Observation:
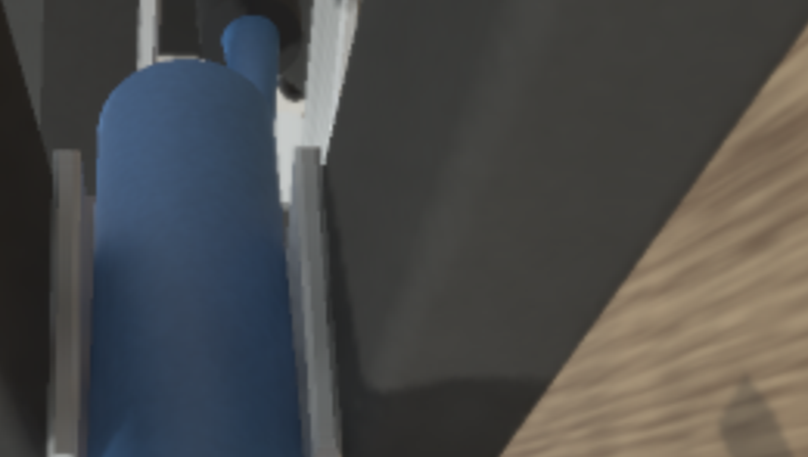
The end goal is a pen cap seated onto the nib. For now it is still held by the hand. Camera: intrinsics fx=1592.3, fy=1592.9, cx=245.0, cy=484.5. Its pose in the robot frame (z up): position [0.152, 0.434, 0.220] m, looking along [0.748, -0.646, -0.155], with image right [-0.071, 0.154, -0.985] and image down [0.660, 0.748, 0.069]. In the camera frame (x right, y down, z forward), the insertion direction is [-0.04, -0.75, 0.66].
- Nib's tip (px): [257, 123]
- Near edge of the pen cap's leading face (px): [181, 56]
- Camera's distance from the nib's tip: 12.0 cm
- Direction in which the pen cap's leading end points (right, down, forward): [-0.04, -0.75, 0.66]
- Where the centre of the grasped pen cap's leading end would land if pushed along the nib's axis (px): [186, 120]
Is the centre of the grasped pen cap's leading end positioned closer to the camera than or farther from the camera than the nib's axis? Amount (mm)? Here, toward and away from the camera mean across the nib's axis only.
0.5 mm closer
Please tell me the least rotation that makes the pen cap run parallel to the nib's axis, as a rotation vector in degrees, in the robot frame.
[0, 0, 0]
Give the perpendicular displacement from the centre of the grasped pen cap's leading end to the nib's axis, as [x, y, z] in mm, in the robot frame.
[0.0, 0.6, -5.2]
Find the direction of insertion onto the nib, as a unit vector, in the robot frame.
[0.00, -0.99, -0.11]
